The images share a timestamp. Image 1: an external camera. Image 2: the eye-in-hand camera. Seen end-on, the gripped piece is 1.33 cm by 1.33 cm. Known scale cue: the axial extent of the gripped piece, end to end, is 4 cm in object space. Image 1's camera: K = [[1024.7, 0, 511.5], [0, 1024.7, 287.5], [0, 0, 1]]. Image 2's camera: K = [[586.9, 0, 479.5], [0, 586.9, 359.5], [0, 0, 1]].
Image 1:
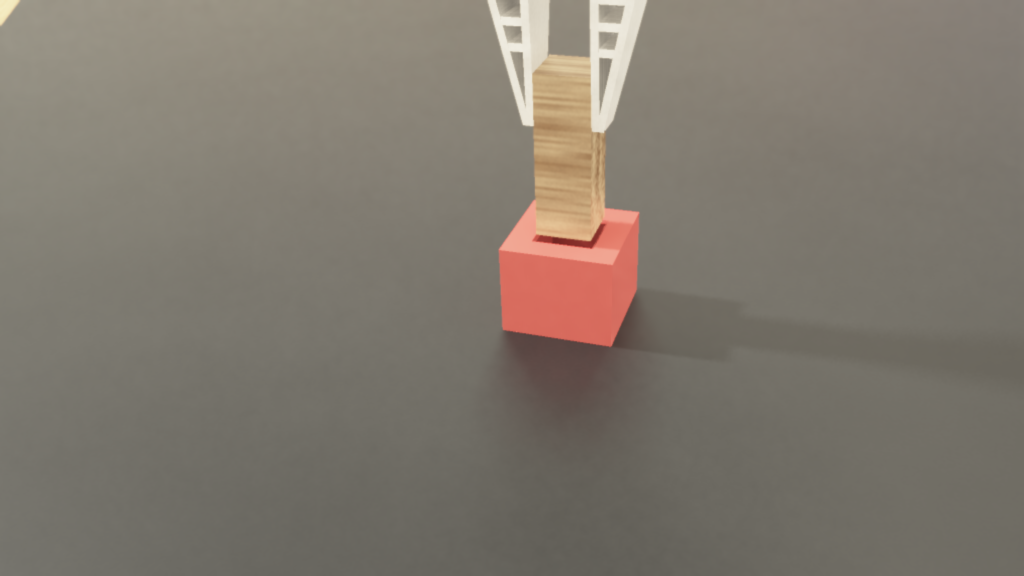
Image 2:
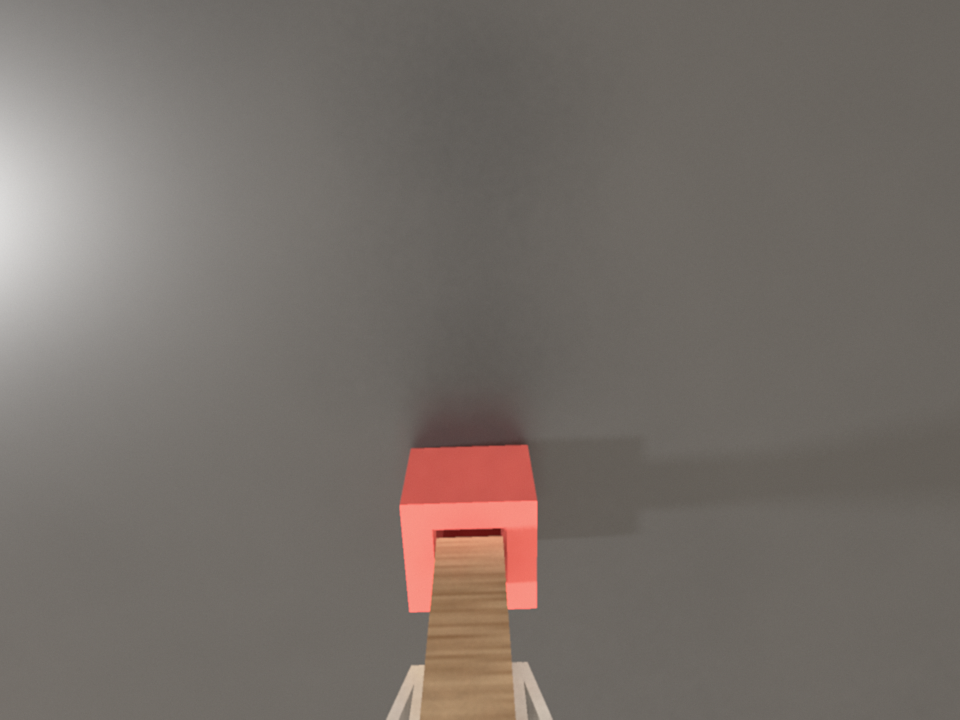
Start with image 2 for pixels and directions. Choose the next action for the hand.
It's lined up and straight, so guide it straight in.
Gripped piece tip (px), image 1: (570, 225)
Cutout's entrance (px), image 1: (571, 230)
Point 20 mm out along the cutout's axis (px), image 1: (570, 154)
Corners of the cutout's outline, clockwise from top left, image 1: (551, 214), (605, 221), (591, 247), (535, 240)
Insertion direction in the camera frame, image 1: [0.03, 0.86, 0.51]
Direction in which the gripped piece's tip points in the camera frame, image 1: [0.04, 0.86, 0.51]
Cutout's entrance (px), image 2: (470, 558)
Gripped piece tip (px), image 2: (470, 564)
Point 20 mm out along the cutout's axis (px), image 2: (470, 635)
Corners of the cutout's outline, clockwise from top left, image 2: (435, 532), (503, 529), (504, 584), (439, 586)
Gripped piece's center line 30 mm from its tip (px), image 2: (469, 694)
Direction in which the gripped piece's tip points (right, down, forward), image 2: [-0.01, -0.36, 0.93]
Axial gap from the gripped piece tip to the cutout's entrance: 1.5 mm
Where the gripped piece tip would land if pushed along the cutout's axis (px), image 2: (470, 558)
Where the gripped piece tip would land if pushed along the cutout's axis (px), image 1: (570, 230)
